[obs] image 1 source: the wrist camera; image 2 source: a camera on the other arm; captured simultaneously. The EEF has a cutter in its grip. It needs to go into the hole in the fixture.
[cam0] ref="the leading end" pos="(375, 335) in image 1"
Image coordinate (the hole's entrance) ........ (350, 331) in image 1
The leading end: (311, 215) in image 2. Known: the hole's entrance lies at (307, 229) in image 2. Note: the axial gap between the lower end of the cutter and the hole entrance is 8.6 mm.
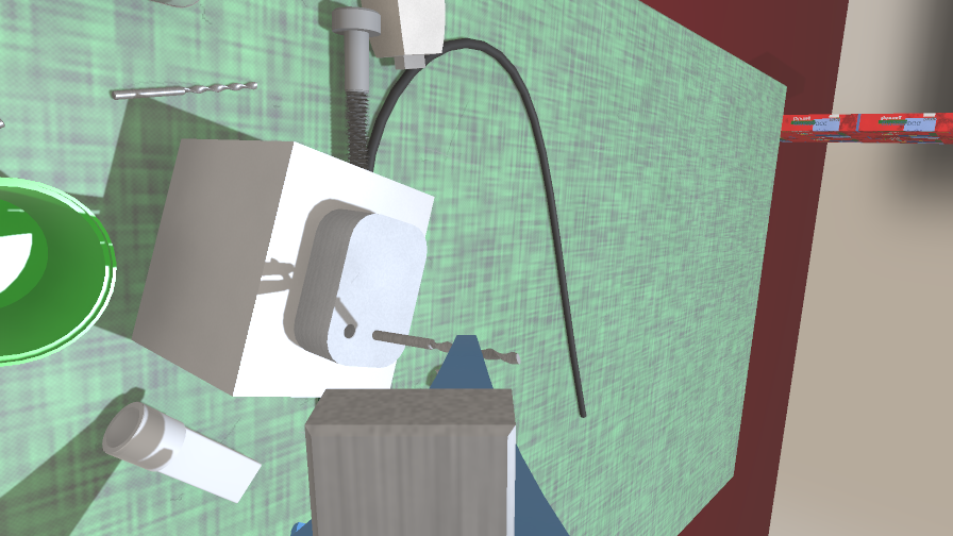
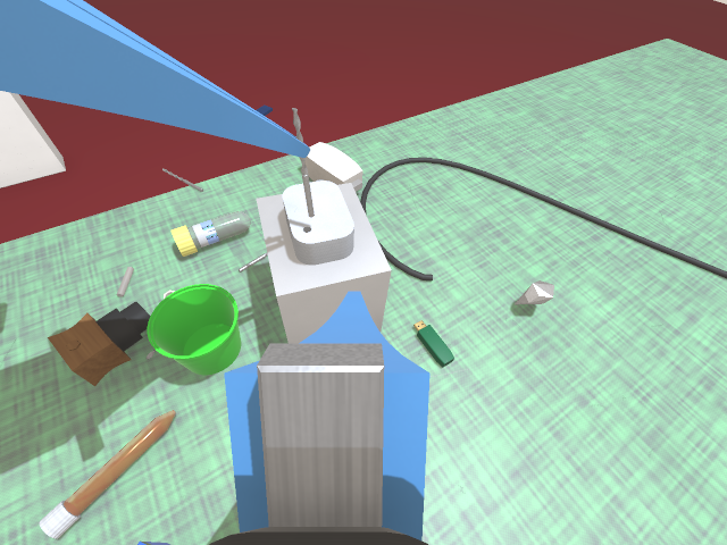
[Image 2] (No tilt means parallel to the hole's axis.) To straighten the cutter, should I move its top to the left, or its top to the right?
Top to the right
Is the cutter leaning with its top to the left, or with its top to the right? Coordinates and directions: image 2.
Top to the left
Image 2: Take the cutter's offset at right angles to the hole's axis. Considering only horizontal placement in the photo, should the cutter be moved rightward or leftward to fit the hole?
It should be moved leftward.
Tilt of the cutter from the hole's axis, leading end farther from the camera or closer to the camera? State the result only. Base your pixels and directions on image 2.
Closer
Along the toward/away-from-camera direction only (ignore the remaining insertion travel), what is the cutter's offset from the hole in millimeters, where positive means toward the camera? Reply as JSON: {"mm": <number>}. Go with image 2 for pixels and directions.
{"mm": -1.5}
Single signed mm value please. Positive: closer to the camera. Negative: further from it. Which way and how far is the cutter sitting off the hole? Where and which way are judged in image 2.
-1.5
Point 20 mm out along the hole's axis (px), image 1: (390, 345)
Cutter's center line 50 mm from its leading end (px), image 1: (494, 354)
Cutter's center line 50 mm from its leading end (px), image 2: (297, 127)
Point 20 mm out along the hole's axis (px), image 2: (304, 202)
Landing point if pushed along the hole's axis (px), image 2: (312, 226)
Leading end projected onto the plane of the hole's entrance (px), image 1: (358, 329)
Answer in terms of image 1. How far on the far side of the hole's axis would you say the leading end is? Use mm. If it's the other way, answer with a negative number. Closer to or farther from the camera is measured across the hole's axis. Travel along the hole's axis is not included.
3.2
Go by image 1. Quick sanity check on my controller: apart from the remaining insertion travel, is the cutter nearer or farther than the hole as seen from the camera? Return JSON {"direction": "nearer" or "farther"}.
{"direction": "farther"}
